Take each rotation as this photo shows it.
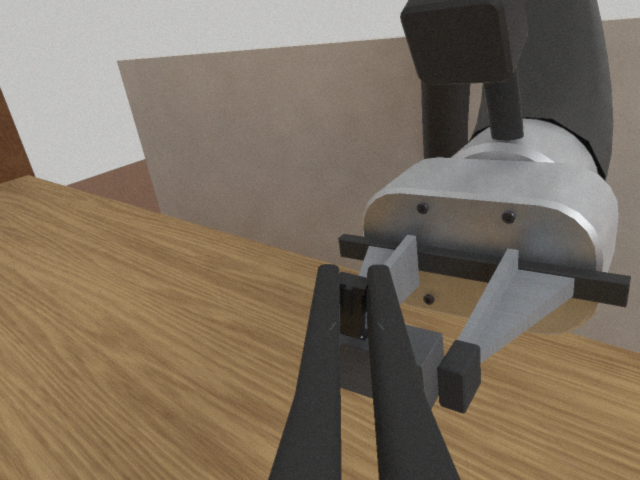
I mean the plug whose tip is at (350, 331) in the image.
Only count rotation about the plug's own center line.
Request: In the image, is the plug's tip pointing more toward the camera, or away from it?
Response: away
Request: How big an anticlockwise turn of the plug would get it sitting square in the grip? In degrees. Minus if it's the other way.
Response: 21
